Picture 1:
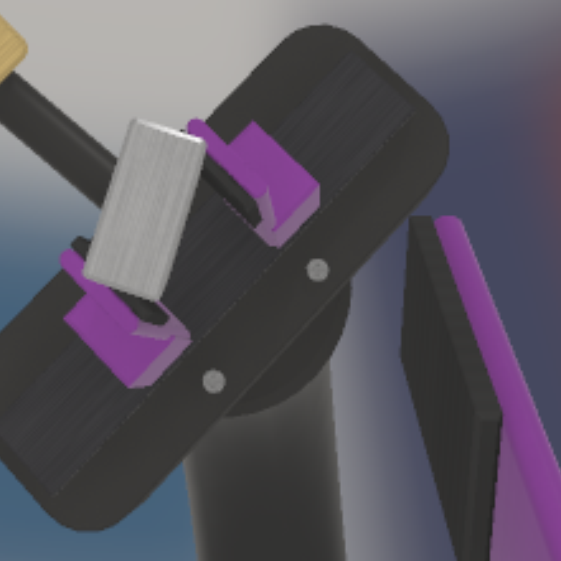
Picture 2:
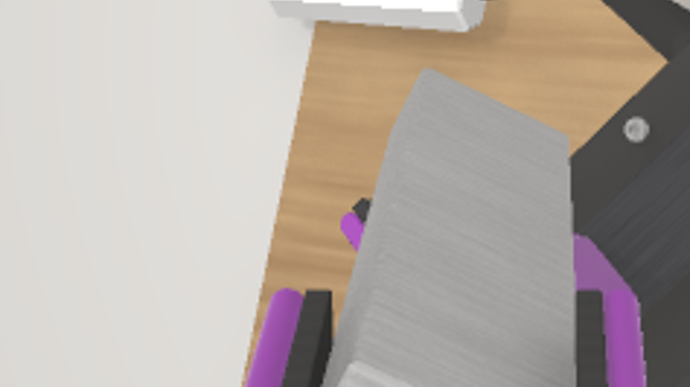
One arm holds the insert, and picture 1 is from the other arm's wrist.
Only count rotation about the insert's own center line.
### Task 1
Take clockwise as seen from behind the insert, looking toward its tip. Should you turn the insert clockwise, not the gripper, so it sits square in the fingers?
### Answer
No
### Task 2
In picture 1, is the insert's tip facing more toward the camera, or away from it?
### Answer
Toward
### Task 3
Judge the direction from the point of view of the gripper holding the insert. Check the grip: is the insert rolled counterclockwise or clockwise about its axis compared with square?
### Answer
Clockwise
